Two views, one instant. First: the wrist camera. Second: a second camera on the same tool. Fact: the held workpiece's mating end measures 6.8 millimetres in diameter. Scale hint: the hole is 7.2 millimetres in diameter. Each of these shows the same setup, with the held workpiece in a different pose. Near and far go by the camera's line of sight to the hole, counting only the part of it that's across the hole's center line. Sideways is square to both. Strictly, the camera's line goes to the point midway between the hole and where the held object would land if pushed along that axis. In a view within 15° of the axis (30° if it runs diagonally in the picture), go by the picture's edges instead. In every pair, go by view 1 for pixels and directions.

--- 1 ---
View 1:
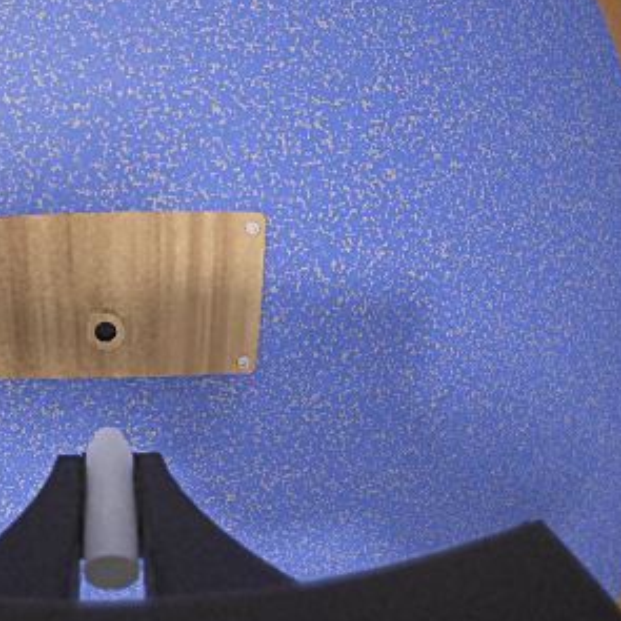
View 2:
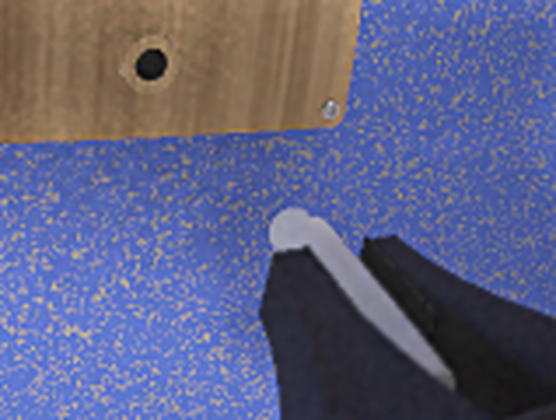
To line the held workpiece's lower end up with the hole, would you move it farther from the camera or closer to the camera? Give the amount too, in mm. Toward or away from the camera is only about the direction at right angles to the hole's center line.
0 mm

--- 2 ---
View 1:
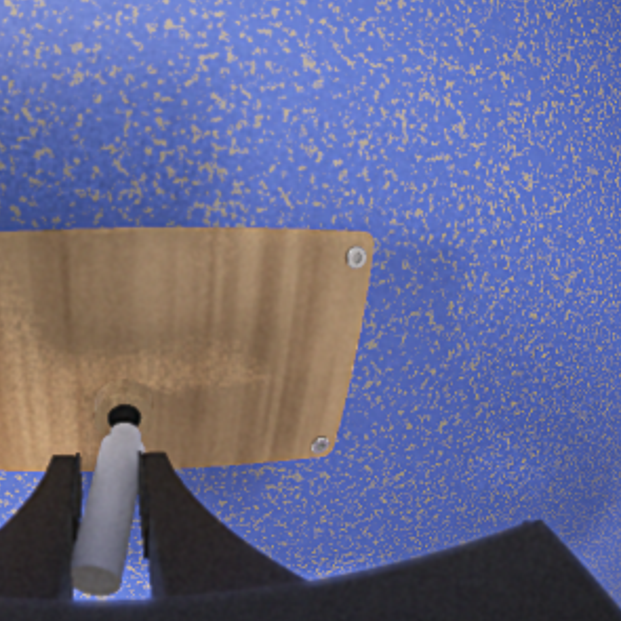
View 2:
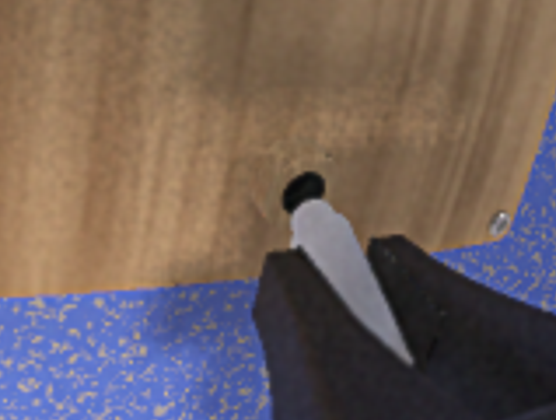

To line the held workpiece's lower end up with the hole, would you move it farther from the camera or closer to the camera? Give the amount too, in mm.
Closer, 2 mm

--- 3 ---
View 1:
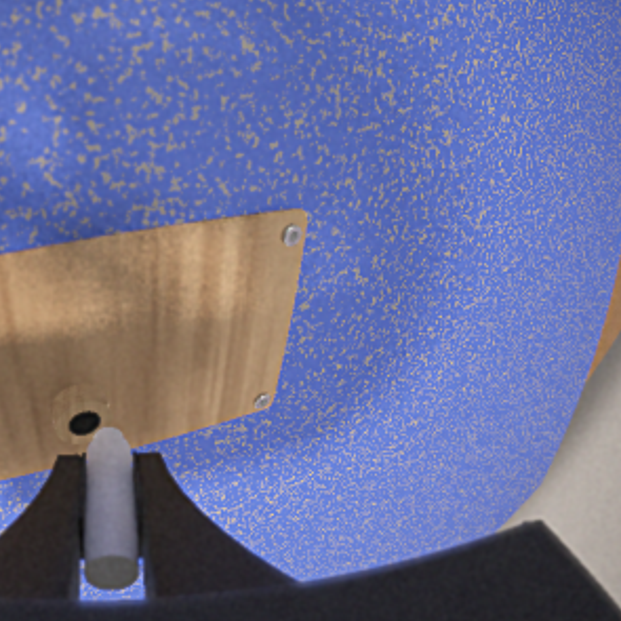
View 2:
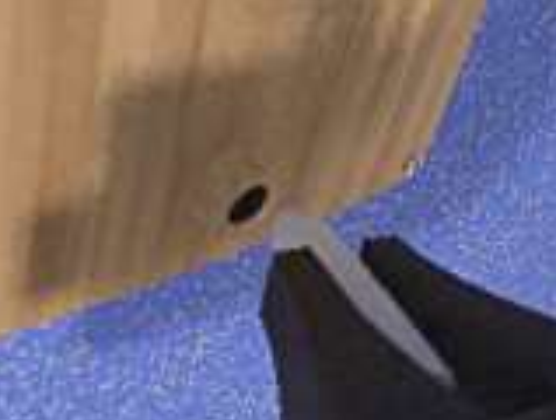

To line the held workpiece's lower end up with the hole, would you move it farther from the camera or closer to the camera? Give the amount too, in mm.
Closer, 2 mm

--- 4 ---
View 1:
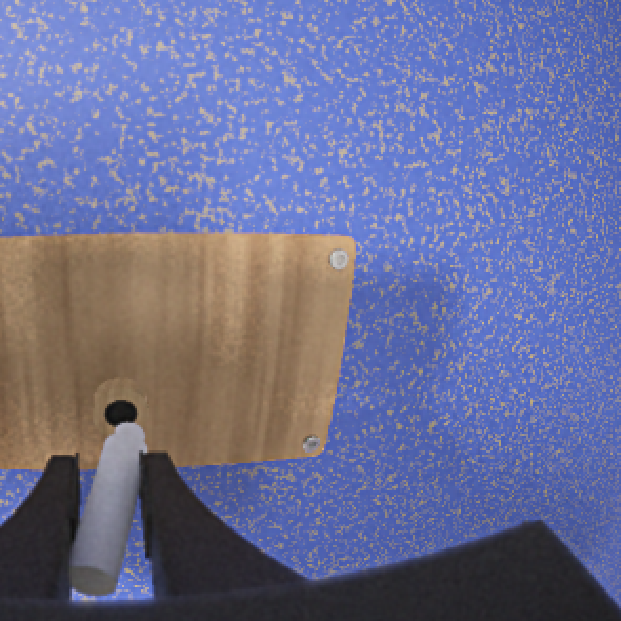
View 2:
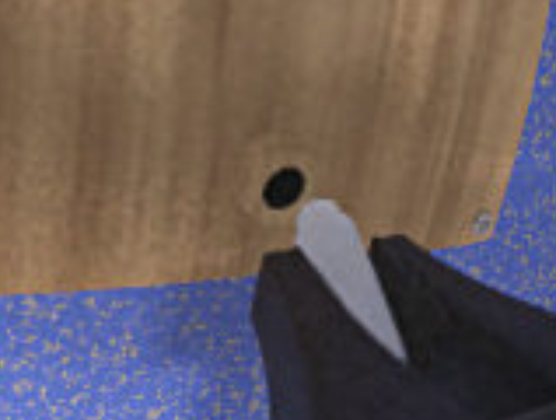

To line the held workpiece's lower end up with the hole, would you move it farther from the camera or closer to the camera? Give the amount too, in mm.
0 mm

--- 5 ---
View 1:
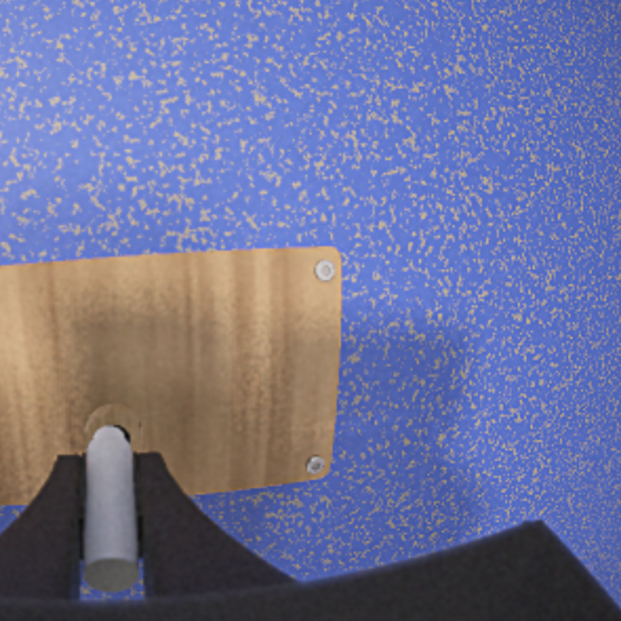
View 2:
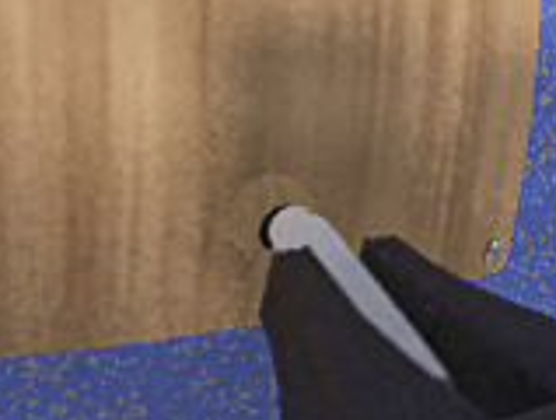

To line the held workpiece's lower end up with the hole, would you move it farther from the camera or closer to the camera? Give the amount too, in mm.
Farther, 2 mm

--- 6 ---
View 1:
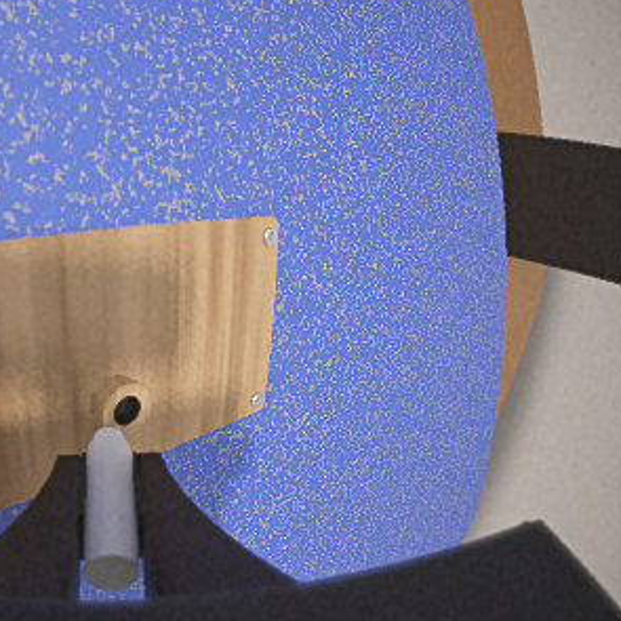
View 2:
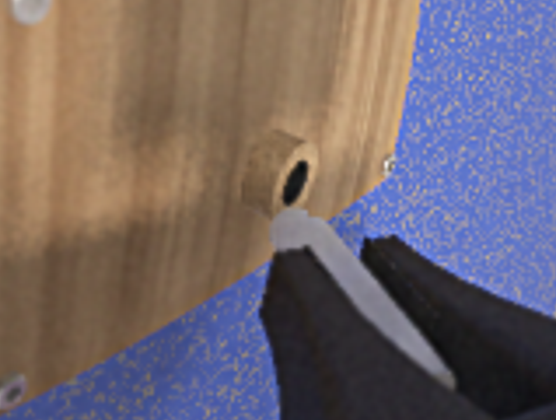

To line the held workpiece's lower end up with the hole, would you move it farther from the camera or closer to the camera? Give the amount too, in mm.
Farther, 3 mm
